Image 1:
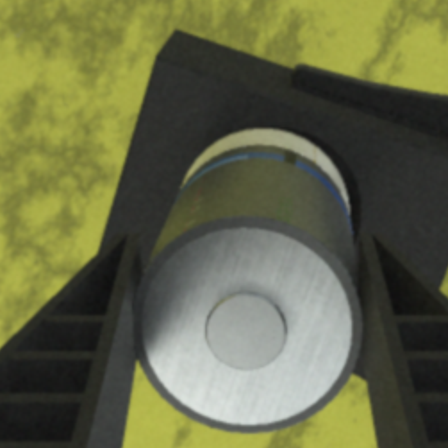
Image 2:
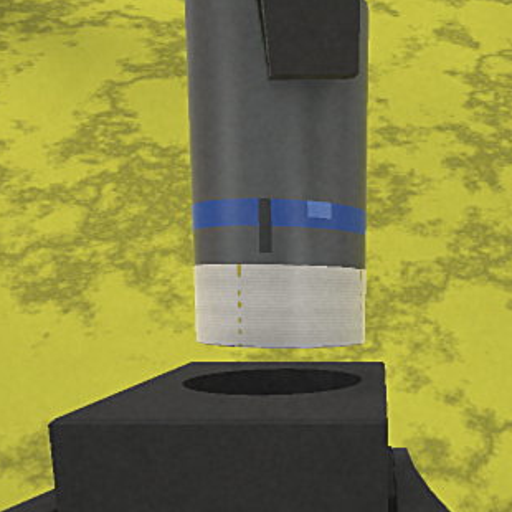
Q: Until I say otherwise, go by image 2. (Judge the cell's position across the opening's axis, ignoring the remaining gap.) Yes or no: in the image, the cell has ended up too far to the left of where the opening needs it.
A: No
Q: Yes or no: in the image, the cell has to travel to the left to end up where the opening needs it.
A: Yes
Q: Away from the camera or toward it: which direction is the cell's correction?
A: Toward the camera.
